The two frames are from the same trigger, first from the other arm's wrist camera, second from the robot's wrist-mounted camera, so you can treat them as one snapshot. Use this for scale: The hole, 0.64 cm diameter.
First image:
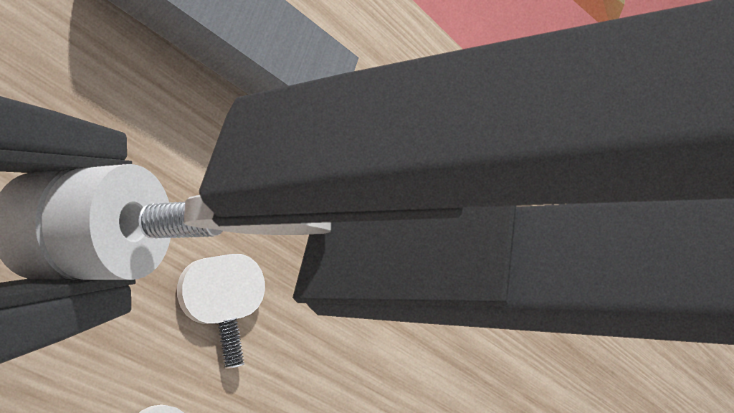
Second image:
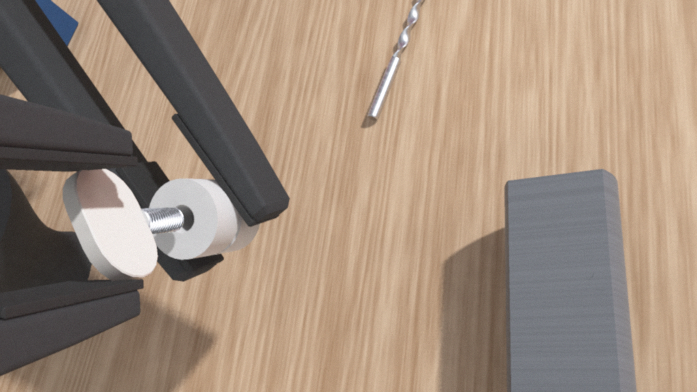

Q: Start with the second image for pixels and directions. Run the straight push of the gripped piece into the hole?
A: Yes. It's lined up and straight, so slide it straight in.
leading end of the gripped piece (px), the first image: (150, 221)
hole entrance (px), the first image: (133, 221)
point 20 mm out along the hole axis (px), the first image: (231, 217)
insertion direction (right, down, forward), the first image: [-0.91, 0.04, 0.41]
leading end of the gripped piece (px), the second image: (173, 219)
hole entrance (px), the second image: (182, 219)
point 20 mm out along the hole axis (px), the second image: (129, 222)
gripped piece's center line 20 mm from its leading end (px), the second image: (118, 223)
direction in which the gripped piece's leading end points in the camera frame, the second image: [0.33, -0.01, 0.94]
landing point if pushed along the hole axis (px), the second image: (182, 219)
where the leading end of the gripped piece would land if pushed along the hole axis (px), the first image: (133, 221)
